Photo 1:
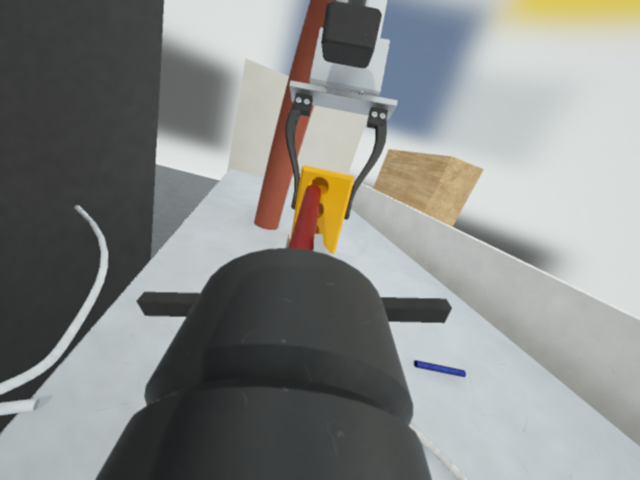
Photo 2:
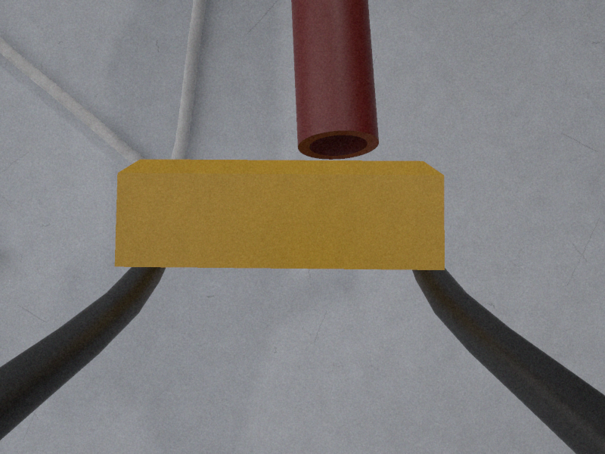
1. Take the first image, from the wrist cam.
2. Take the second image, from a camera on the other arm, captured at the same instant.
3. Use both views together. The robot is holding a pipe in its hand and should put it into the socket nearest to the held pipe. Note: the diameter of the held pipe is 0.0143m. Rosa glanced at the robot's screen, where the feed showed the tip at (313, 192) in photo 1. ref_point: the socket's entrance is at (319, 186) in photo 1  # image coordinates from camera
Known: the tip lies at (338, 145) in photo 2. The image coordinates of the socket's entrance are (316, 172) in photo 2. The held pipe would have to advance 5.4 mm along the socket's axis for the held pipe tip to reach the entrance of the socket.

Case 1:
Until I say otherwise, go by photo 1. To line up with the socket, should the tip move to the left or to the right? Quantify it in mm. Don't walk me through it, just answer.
5 mm right

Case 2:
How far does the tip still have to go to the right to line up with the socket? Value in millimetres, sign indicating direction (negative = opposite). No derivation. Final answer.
+5

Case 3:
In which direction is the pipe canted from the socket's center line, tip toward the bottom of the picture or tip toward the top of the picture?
Up

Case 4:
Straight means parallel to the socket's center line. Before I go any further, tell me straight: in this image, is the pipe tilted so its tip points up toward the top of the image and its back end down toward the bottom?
Yes

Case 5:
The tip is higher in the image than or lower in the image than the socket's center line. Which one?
Lower
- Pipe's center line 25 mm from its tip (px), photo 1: (310, 203)
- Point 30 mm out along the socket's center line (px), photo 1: (315, 193)
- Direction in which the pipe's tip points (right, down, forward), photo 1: [0.08, -0.55, 0.83]
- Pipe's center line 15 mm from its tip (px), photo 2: (333, 67)
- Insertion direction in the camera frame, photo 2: [-0.01, 1.00, -0.06]
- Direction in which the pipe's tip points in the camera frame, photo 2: [0.04, 0.98, -0.22]
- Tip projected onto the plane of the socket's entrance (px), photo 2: (338, 176)
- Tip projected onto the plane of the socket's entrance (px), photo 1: (313, 191)

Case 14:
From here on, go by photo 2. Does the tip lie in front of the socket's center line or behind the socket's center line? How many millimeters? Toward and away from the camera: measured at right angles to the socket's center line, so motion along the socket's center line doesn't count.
5 mm behind

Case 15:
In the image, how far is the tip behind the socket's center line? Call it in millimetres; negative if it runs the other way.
+5

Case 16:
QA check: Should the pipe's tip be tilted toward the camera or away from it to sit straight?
The tip should be tilted 9° away from the camera.

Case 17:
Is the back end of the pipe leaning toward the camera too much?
No

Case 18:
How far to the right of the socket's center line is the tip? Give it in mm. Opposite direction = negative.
+4

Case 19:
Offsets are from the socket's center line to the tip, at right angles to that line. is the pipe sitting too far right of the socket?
yes
